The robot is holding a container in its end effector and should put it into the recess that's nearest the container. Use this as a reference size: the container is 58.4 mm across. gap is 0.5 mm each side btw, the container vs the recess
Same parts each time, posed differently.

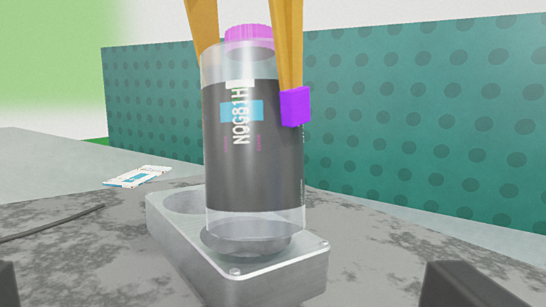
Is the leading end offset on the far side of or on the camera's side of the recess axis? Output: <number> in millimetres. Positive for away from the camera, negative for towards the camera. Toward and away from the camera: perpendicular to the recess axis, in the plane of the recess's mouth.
-16
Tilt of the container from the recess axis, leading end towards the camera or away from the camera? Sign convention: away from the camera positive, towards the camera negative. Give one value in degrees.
-12

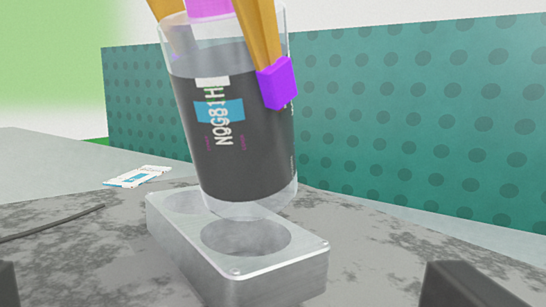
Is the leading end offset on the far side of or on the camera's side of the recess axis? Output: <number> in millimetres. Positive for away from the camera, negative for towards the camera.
-2
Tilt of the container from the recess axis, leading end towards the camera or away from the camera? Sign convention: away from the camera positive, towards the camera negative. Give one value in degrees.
19

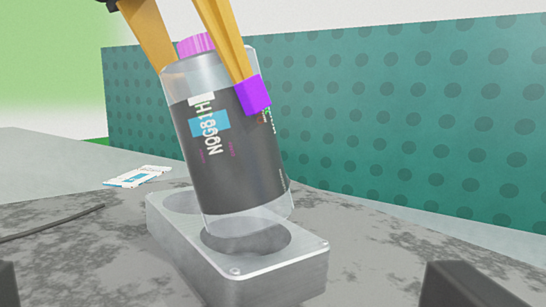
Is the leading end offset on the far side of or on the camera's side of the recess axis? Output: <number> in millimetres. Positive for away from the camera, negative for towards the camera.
2
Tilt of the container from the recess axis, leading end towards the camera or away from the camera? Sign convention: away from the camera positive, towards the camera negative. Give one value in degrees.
-4

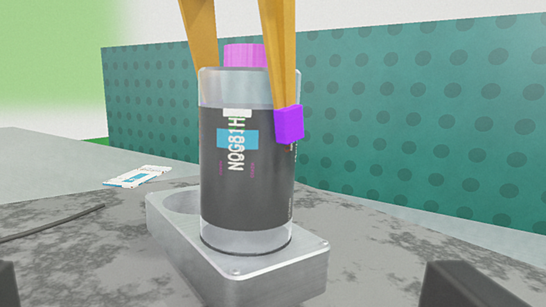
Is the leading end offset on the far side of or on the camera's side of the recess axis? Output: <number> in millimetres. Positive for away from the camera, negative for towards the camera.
0
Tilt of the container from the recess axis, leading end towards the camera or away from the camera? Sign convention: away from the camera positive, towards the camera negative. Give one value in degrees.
0

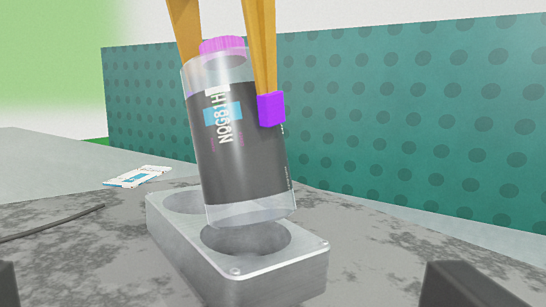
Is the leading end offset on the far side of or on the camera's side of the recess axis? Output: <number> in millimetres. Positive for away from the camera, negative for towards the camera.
4
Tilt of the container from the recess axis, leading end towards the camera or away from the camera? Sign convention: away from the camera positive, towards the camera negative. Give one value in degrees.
-13

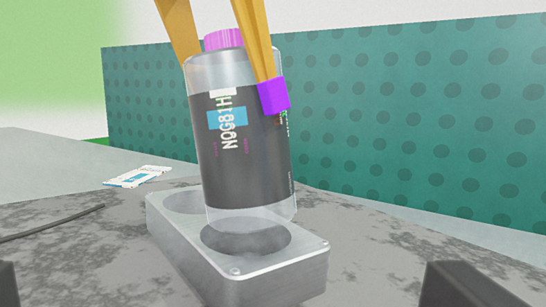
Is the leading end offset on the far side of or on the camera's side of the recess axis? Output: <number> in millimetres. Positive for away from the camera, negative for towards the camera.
5
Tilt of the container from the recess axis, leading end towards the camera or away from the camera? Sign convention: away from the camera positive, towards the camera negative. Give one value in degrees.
-4

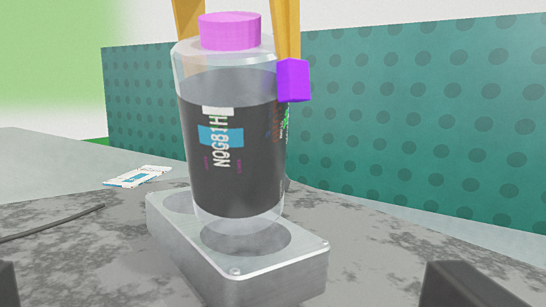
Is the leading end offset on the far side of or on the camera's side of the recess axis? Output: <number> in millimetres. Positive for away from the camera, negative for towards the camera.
7
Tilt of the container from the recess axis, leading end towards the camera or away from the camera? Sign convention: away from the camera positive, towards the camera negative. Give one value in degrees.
20

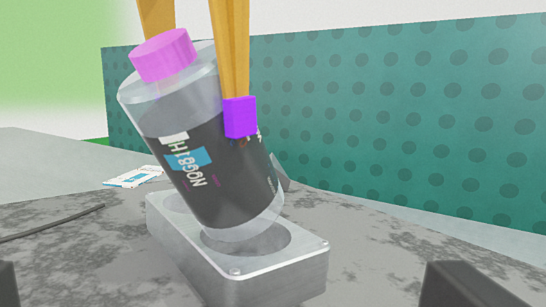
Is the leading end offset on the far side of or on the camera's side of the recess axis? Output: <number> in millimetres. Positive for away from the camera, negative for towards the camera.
8
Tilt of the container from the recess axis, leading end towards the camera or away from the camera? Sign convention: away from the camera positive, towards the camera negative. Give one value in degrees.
24
